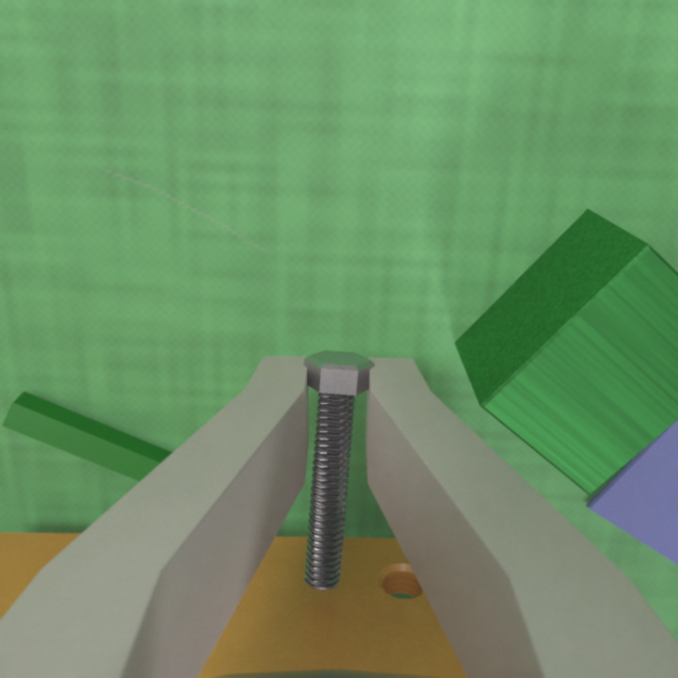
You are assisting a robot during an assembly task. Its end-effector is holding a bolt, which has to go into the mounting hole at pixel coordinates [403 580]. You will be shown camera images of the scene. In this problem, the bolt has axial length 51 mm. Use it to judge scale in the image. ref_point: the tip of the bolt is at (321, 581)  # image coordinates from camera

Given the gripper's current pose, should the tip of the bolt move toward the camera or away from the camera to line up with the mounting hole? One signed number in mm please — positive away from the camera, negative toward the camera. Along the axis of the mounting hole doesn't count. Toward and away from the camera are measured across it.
7.3
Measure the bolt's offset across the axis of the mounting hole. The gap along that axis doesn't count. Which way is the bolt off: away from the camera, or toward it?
toward
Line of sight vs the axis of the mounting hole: 49°
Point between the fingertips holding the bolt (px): (337, 402)
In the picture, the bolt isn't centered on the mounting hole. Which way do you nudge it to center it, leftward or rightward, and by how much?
Rightward, 18.2 mm
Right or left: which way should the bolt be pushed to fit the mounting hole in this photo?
It should be pushed to the right.
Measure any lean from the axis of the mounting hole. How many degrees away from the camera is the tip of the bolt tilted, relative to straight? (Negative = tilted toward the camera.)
-9°
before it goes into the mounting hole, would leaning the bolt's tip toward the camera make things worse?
yes
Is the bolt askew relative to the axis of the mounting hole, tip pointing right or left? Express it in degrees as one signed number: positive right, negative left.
-3
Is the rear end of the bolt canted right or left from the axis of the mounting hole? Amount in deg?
Right, 3°
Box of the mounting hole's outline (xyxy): [382, 566, 423, 595]
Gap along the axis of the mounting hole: 5.0 mm
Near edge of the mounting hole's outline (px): (403, 595)
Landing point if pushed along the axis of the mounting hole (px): (321, 599)
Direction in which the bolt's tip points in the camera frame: [-0.08, 0.97, 0.22]
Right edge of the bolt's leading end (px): (339, 583)
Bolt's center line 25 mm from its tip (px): (330, 475)
